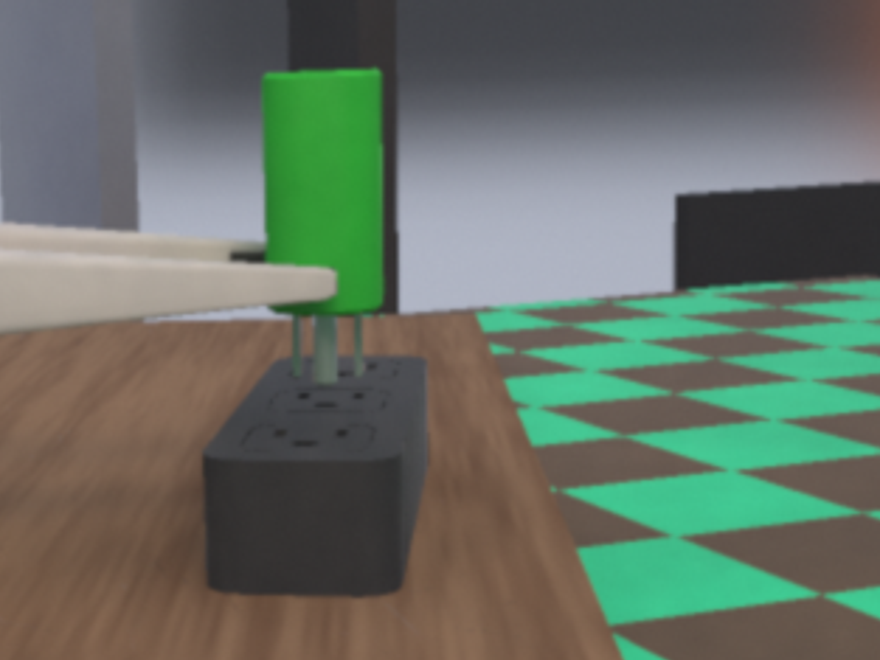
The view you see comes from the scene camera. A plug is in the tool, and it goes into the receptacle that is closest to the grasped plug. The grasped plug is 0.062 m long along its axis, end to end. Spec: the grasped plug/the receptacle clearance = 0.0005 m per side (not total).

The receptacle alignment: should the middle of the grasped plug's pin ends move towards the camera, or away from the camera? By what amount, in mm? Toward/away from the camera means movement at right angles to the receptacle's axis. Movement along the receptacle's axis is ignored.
Can't tell exactly from this view: probably between 7 mm towards and 5 mm away. I'd look again from closer, or from another side.

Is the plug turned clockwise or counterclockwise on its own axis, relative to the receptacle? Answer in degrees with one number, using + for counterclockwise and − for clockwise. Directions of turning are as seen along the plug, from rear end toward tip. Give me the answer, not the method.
3

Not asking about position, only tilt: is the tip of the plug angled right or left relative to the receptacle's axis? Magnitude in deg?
0 degrees

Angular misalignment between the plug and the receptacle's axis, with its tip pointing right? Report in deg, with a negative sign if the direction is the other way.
0
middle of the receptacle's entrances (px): (308, 437)
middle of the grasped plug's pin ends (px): (327, 379)
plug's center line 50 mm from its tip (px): (323, 133)
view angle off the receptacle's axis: 78 degrees

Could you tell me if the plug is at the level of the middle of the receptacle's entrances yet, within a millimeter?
no
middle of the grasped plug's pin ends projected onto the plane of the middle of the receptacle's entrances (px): (328, 437)
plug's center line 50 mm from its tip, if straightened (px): (323, 133)
